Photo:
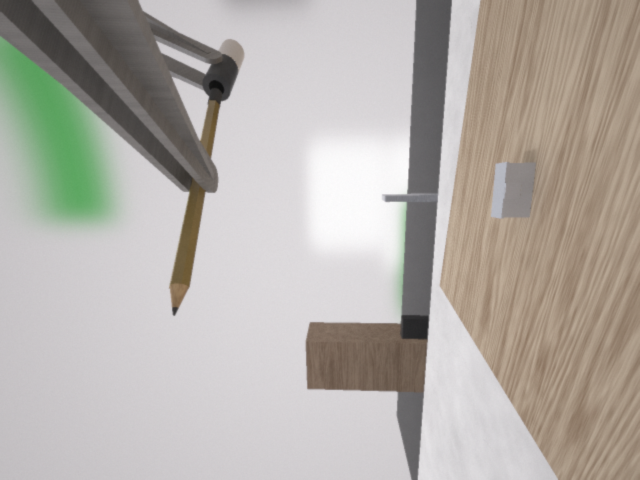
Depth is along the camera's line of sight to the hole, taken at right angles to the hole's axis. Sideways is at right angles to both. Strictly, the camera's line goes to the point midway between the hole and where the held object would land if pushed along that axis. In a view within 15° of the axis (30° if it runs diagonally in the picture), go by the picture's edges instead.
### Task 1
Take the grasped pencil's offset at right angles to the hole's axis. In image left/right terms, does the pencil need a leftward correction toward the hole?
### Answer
Yes
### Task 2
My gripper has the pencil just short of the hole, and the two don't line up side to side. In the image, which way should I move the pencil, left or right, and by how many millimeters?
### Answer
Left, 1.0 mm
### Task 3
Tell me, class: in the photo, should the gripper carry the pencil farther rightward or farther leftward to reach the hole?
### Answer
It should carry it farther leftward.
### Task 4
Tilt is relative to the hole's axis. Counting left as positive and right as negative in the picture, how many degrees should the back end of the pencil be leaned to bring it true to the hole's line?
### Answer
5.9°
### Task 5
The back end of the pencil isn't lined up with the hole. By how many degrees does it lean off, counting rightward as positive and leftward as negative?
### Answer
+5.9°
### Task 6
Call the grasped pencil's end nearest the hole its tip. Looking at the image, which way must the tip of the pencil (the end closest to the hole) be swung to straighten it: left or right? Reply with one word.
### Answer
right
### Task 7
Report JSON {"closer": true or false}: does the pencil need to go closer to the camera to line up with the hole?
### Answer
{"closer": false}
